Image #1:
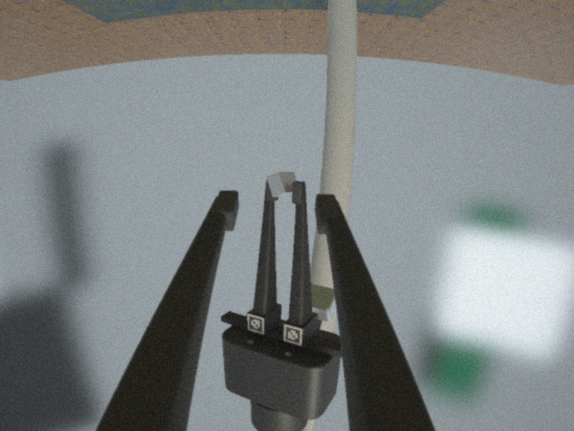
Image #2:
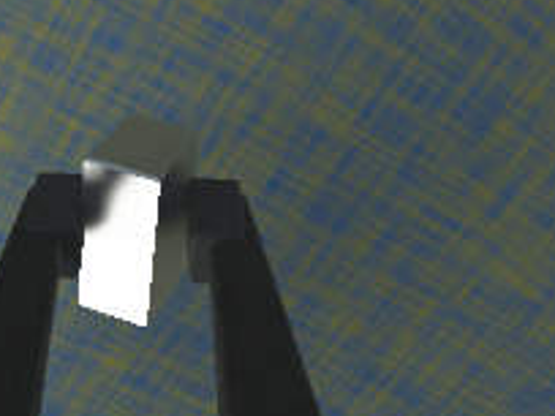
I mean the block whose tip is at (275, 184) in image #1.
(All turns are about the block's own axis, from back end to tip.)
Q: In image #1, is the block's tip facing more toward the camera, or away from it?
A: Toward

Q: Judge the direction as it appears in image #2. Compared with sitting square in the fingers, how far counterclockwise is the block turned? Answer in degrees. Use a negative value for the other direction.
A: -23

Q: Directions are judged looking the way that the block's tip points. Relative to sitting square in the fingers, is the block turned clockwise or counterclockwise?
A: Clockwise

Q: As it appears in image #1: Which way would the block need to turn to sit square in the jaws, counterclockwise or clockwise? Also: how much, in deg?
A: Clockwise, 23°
